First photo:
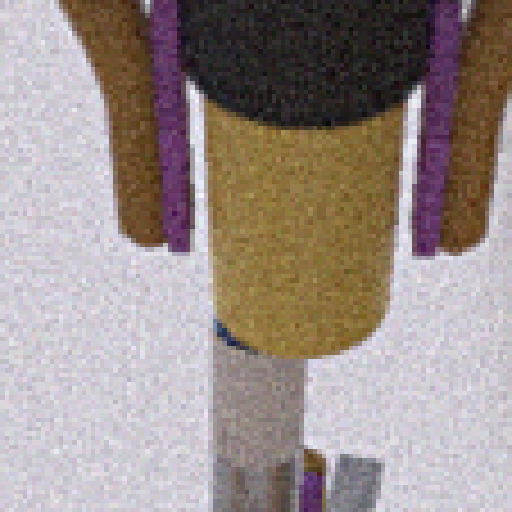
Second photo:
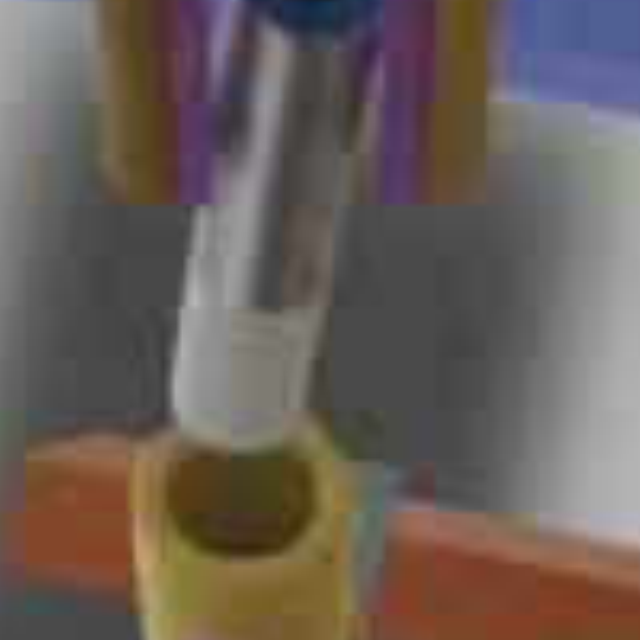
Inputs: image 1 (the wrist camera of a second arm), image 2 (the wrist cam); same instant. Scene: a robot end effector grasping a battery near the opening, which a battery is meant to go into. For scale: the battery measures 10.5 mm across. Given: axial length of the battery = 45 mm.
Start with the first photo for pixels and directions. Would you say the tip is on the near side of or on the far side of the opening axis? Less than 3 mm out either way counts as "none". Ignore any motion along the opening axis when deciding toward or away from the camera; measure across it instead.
none
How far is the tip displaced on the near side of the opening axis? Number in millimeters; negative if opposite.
-1.5
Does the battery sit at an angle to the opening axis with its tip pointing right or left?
right
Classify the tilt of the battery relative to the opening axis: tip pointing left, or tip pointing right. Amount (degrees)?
right, 2°
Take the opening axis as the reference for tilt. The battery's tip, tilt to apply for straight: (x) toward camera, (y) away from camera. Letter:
x
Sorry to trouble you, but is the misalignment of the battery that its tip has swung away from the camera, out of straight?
Yes
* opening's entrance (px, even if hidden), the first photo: (301, 293)
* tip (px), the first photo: (260, 321)
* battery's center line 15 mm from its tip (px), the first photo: (256, 422)
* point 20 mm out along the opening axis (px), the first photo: (298, 415)
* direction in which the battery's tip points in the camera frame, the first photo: [0.01, -0.71, -0.70]
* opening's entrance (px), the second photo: (243, 490)
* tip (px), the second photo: (235, 402)
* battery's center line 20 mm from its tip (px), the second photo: (266, 234)
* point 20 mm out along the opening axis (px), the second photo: (237, 331)
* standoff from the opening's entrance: 6.0 mm
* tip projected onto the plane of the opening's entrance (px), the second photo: (237, 447)
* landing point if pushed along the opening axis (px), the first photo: (259, 282)
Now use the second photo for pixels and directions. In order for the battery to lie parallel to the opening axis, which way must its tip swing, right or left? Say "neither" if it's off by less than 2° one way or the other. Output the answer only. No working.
right
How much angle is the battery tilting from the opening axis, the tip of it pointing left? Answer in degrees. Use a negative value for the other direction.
8
